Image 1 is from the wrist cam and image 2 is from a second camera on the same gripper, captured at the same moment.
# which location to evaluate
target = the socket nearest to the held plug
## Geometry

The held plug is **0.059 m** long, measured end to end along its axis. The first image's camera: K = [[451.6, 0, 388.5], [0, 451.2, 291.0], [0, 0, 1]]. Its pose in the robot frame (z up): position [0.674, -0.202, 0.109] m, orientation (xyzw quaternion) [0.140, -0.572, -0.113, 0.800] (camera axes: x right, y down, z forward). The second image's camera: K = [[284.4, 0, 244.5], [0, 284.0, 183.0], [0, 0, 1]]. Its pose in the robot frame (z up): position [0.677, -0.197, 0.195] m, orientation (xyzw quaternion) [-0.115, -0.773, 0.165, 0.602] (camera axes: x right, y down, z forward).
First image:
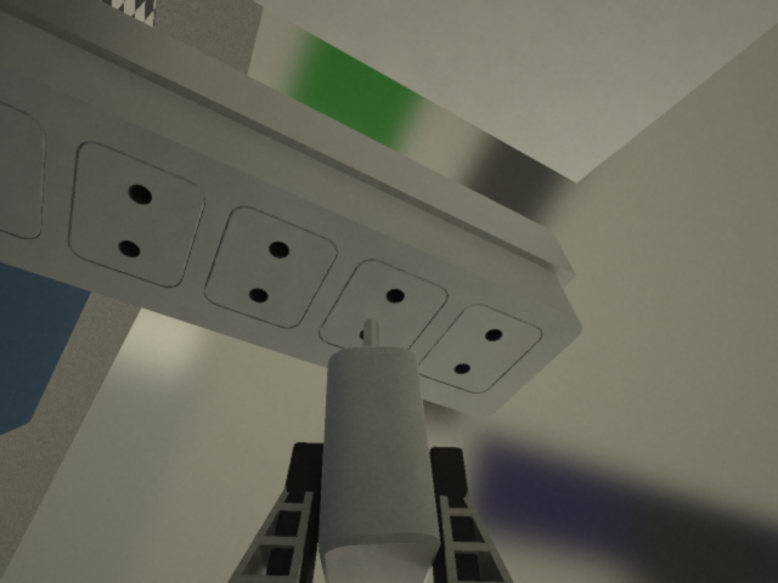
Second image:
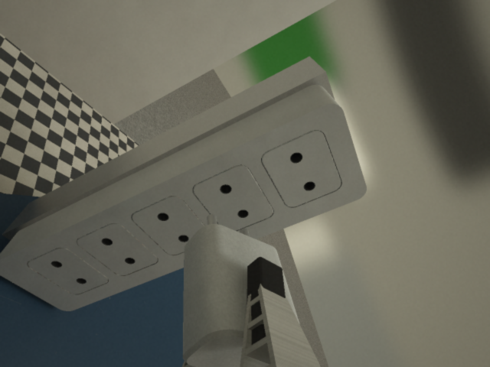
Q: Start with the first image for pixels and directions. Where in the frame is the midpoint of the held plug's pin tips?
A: (370, 344)
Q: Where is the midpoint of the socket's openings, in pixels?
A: (381, 316)
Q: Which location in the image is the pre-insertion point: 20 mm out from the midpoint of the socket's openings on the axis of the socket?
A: (381, 363)
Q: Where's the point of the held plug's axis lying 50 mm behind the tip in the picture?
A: (376, 526)
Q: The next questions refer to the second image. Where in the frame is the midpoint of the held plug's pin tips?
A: (228, 223)
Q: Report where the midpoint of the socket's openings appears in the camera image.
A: (234, 201)
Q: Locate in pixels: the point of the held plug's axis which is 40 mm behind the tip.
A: (240, 301)
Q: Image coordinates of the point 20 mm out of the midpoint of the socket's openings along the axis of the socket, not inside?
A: (236, 229)
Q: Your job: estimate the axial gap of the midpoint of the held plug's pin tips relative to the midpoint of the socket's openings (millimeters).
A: 15 mm
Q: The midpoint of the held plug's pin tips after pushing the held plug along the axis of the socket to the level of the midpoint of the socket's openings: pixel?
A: (227, 204)
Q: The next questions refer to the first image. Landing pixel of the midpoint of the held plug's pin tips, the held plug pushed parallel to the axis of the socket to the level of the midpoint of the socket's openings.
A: (371, 311)
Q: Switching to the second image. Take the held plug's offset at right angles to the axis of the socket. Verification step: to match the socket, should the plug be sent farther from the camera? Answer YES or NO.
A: NO
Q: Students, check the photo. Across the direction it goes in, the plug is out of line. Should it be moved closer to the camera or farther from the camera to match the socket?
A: Closer
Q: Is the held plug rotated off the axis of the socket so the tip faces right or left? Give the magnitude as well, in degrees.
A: left, 6°
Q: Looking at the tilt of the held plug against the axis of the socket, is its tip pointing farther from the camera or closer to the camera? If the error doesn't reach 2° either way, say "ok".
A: ok
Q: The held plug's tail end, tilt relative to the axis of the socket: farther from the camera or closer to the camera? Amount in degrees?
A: farther, 1°
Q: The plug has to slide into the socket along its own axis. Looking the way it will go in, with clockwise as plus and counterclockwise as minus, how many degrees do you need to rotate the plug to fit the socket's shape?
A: +26°
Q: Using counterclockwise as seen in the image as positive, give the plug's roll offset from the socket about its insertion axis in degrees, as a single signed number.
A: 26
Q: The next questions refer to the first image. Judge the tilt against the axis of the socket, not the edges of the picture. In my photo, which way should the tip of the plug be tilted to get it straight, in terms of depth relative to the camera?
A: Away from the camera
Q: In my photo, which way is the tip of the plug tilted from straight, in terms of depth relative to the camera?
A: Toward the camera
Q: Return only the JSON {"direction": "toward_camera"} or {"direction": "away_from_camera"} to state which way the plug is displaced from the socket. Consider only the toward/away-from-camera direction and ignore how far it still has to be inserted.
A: {"direction": "toward_camera"}
